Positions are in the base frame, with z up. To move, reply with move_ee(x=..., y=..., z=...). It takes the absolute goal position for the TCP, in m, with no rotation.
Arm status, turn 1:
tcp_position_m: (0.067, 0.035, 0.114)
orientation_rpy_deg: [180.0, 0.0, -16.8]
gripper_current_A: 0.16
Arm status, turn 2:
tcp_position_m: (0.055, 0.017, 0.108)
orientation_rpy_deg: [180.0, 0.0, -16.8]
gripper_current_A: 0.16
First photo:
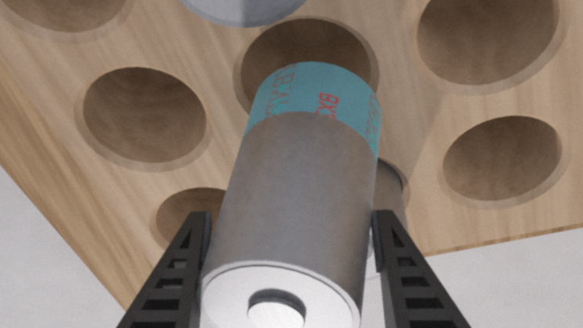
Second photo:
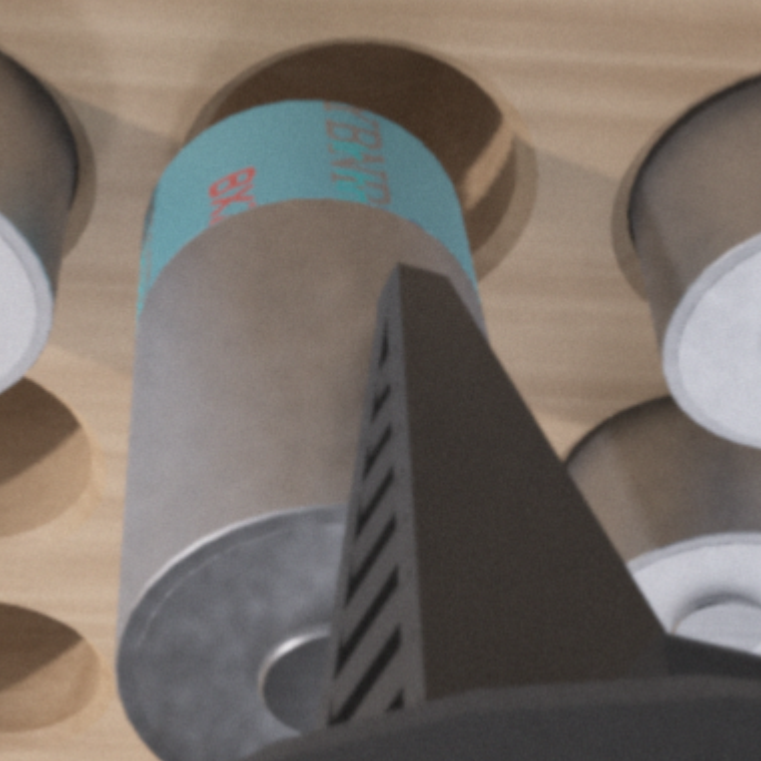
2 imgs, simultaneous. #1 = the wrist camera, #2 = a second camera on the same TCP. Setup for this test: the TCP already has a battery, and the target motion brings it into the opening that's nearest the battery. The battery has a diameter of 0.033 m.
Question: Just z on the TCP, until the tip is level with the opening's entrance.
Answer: move_ee(x=0.055, y=0.017, z=0.100)
